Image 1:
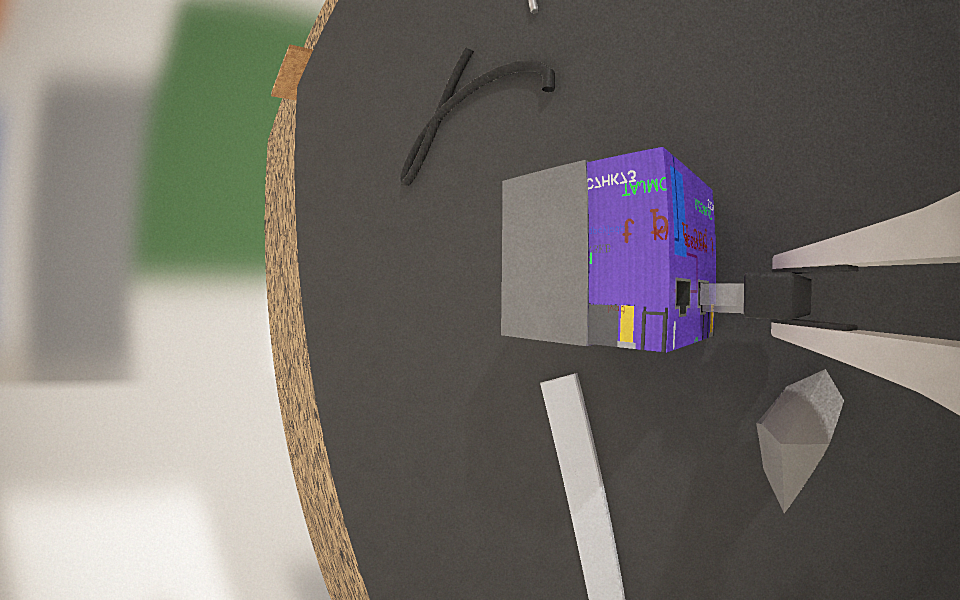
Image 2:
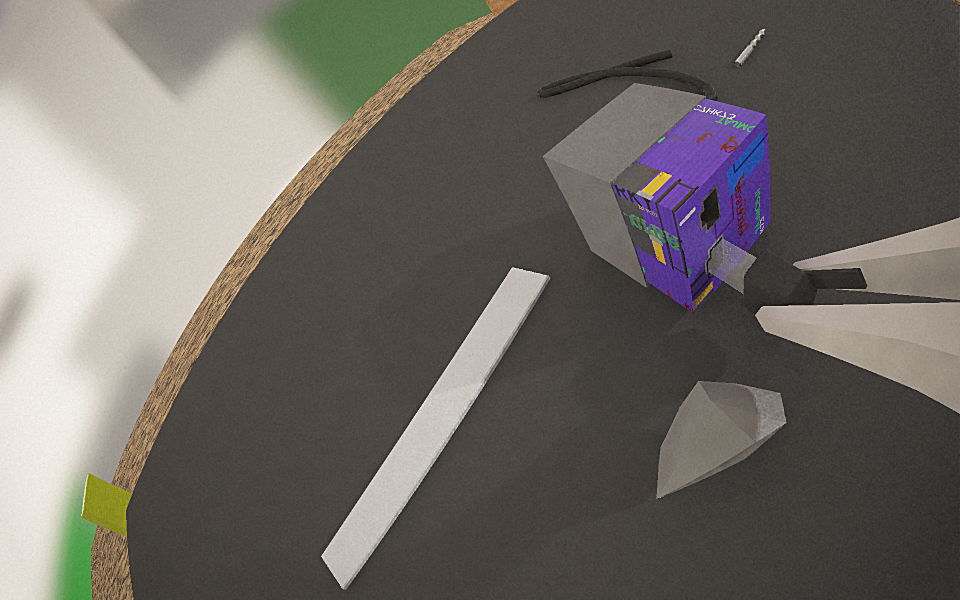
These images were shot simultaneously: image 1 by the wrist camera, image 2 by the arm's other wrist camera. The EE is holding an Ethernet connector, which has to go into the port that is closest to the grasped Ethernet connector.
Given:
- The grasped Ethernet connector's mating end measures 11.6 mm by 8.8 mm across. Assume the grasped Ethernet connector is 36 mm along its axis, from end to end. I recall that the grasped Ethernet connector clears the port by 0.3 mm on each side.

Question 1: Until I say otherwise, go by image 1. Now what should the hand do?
It's lined up and straight, so slide it straight in.
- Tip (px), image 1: [704, 294]
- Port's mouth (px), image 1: [703, 293]
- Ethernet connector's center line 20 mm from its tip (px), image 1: [763, 295]
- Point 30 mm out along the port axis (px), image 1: [792, 296]
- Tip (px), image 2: [717, 256]
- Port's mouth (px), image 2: [716, 255]
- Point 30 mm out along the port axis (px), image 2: [791, 302]
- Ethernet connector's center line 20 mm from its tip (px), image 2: [766, 286]
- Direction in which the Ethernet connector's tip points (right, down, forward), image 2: [-0.45, -0.50, 0.74]
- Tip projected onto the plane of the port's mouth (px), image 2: [716, 255]
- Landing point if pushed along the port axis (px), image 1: [703, 294]
